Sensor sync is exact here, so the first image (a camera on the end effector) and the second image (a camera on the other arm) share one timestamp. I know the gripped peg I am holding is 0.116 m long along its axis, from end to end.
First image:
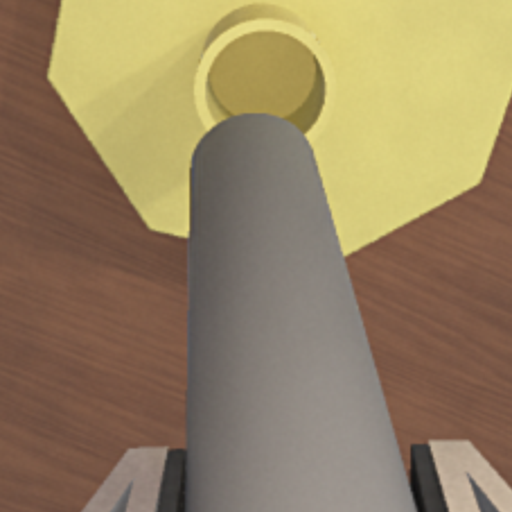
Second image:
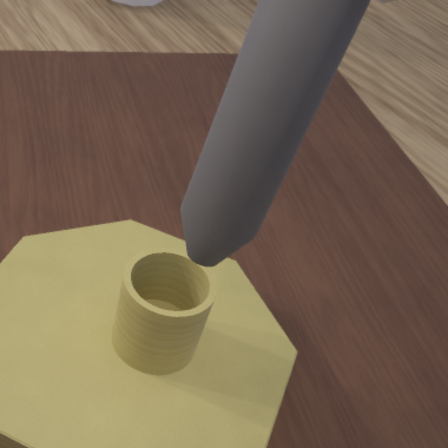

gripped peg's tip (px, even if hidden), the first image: (248, 137)
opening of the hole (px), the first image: (265, 91)
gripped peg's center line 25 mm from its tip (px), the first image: (255, 190)
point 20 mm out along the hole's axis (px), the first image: (268, 110)
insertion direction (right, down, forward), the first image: [-0.01, -0.29, 0.96]
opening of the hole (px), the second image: (170, 280)
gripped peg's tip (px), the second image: (202, 256)
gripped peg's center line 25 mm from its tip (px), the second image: (227, 198)
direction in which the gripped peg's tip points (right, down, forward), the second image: [-0.21, 0.76, 0.62]
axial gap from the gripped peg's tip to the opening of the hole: 12 mm
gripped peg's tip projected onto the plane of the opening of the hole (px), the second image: (194, 280)
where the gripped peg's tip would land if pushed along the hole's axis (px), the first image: (248, 124)
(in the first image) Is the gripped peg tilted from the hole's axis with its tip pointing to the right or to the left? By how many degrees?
2.6° left
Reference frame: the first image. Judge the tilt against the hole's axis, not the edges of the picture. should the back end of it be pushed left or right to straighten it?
left
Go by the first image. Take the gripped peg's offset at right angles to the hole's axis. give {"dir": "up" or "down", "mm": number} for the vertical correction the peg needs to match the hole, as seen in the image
{"dir": "up", "mm": 8}
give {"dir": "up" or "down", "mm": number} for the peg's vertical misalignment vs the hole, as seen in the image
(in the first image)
{"dir": "down", "mm": 8}
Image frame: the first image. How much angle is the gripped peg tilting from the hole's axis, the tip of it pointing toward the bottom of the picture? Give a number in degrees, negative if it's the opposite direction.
-10.5
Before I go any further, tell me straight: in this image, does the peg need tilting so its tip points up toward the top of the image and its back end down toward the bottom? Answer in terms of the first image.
No
